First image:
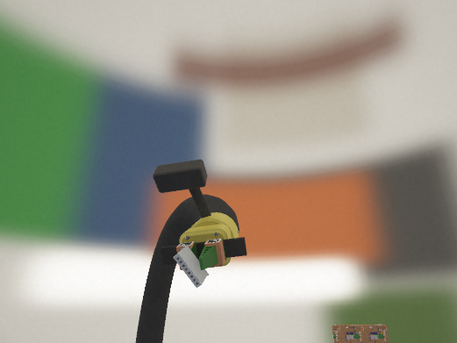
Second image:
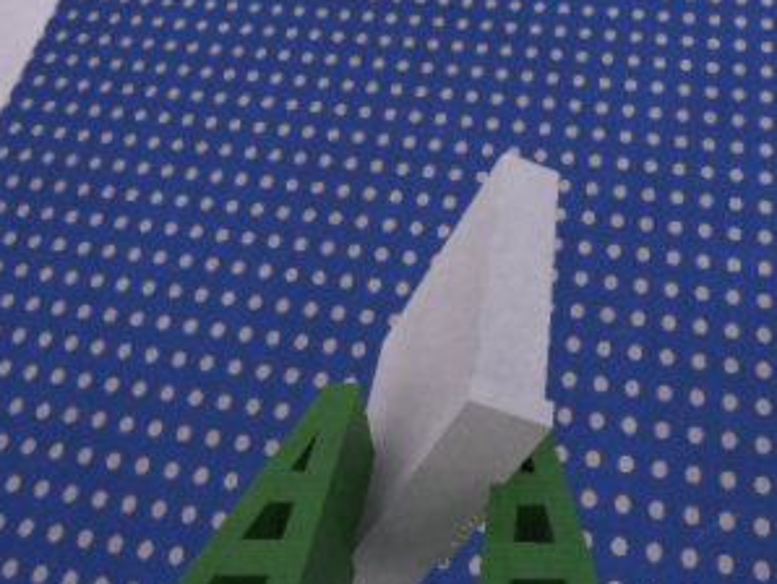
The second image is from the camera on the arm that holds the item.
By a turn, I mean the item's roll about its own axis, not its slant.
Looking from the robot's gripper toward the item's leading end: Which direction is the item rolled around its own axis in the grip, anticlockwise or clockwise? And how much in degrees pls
Clockwise, 28°
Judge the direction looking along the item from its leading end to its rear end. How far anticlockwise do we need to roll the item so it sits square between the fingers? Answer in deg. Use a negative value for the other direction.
-28
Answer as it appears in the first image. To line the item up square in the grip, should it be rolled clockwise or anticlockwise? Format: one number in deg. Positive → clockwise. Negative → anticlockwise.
28
